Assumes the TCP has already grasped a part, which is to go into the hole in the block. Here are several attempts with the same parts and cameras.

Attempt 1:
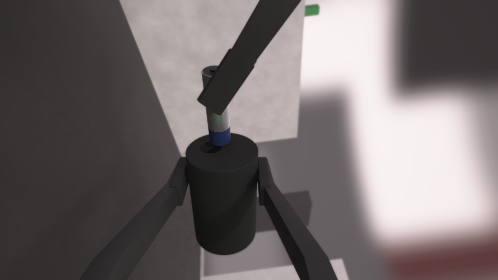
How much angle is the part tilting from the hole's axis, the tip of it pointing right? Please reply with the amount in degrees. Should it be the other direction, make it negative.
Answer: +2
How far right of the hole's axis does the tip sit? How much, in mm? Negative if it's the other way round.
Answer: +6.5
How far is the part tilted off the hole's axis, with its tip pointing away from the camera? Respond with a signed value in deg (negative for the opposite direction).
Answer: +8
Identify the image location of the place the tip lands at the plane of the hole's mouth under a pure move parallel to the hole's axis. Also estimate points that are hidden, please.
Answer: [220, 142]

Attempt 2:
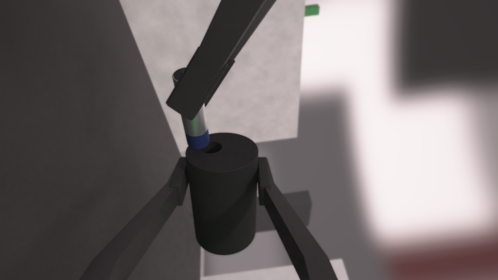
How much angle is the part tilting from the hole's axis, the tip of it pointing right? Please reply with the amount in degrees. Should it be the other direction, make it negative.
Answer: +3
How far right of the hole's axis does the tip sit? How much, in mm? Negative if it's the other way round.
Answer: -7.5
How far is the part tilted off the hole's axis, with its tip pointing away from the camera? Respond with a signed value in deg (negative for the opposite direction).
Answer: +15
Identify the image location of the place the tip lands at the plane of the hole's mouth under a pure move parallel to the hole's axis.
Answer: [199, 149]

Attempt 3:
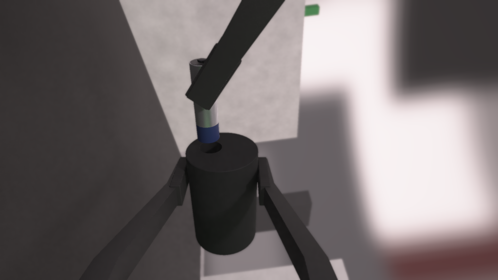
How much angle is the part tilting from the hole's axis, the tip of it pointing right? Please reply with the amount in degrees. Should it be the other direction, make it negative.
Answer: +1
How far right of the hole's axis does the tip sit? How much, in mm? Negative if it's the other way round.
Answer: -1.0
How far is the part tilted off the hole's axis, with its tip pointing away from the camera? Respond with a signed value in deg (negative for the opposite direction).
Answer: +1
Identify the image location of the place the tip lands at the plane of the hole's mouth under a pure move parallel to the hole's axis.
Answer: [209, 146]

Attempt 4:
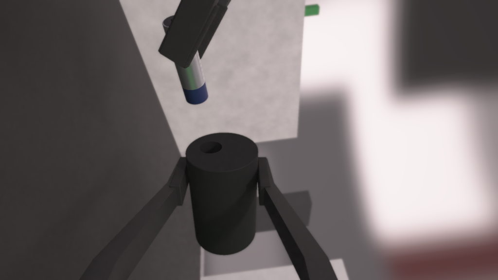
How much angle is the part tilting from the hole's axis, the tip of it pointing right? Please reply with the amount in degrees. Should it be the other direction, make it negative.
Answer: +8
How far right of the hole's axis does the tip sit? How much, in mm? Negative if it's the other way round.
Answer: -6.2
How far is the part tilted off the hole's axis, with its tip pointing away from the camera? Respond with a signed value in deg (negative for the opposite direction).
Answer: +16
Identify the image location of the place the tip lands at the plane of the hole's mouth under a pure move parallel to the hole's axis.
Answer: [200, 139]

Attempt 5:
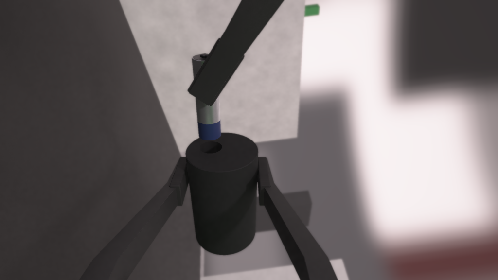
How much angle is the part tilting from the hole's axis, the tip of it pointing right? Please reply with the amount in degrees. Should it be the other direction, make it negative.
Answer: 0
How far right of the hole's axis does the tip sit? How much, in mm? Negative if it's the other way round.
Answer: 0.0
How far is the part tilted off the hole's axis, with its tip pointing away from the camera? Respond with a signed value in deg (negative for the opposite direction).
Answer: 0
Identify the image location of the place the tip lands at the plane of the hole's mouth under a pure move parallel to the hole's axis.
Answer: [210, 147]

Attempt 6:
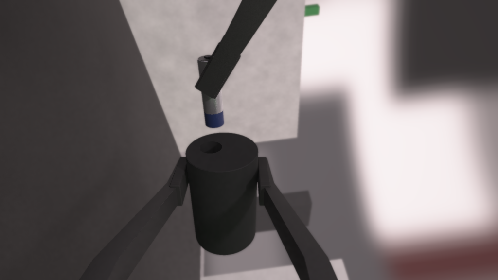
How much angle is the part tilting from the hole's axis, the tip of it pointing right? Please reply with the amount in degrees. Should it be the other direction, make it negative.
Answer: +2
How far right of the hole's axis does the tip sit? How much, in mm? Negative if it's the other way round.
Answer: +3.8
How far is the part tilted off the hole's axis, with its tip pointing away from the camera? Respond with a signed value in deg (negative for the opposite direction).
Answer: +1
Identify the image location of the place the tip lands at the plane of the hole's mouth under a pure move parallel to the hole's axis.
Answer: [214, 124]

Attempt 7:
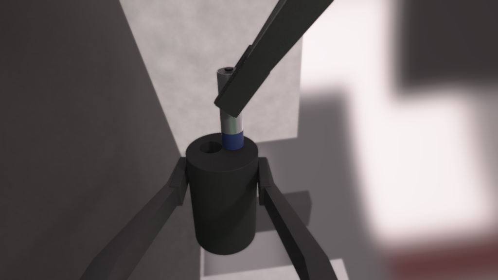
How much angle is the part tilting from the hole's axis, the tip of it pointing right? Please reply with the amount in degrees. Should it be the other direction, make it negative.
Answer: +2
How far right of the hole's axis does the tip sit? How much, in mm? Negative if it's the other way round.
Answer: +14.7
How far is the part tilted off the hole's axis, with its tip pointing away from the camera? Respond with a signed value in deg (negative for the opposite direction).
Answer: -1
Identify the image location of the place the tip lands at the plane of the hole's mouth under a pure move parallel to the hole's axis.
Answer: [233, 146]

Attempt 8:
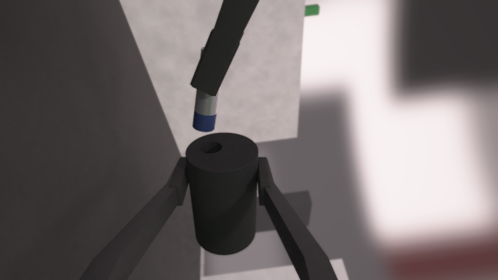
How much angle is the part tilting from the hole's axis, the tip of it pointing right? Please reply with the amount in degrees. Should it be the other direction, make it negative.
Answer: -11
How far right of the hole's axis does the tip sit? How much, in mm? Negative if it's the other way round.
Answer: -3.8
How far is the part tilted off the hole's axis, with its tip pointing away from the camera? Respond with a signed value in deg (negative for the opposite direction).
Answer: -2
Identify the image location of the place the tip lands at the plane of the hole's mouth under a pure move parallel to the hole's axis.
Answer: [204, 143]
